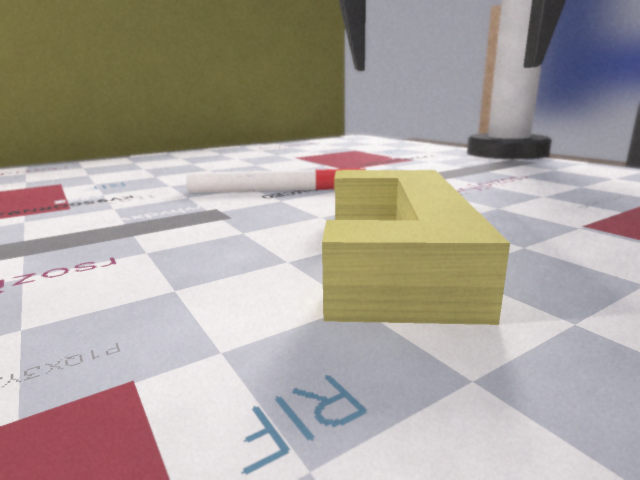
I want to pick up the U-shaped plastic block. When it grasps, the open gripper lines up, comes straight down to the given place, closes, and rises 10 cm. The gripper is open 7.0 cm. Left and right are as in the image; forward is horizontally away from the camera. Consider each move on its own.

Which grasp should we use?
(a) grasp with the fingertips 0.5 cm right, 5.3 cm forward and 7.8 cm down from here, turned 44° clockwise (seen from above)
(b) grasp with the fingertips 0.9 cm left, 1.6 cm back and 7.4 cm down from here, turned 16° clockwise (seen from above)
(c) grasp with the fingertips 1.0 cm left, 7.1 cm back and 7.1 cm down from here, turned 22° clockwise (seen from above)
(b)
